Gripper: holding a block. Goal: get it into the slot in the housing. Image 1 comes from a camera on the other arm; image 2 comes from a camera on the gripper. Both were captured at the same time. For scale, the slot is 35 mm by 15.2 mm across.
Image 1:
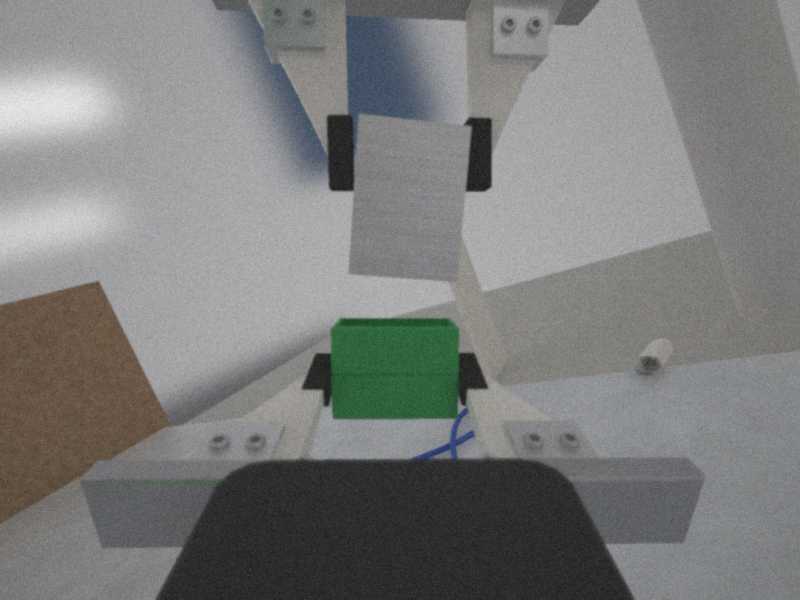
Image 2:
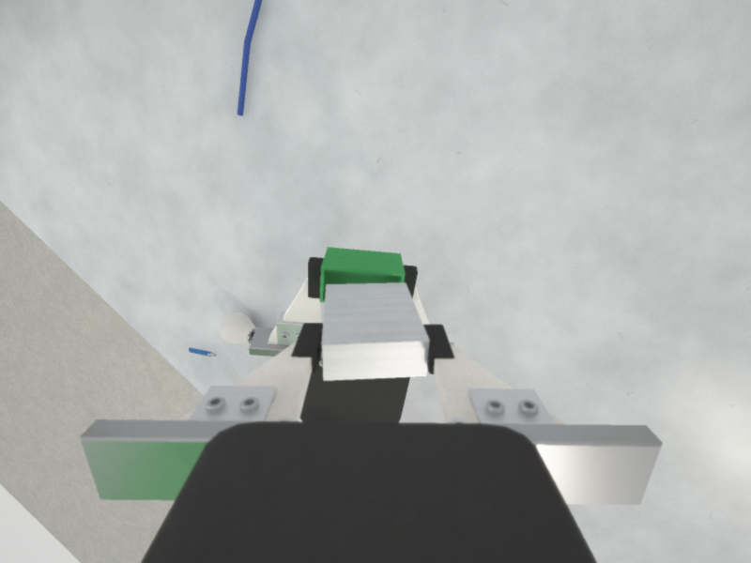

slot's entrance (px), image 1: [395, 322]
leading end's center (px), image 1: [401, 277]
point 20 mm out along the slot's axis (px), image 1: [395, 258]
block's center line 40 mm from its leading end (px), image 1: [411, 147]
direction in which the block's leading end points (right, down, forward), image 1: [-0.08, 0.99, 0.10]
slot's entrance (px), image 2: [361, 288]
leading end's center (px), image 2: [366, 297]
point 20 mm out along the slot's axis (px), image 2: [360, 308]
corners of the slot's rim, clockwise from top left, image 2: [324, 269], [401, 276], [397, 306], [322, 300]
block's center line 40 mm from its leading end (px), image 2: [374, 350]
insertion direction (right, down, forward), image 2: [-0.01, -0.40, 0.92]
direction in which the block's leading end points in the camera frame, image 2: [-0.09, -0.39, 0.92]
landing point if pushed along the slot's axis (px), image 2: [366, 284]
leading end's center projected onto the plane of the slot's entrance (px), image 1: [401, 321]
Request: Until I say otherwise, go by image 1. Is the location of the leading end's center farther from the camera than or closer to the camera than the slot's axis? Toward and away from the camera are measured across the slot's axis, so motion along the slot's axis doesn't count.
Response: farther
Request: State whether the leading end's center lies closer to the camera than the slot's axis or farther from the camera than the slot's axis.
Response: farther
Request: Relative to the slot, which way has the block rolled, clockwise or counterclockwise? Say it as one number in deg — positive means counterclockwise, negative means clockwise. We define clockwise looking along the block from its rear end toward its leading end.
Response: 5
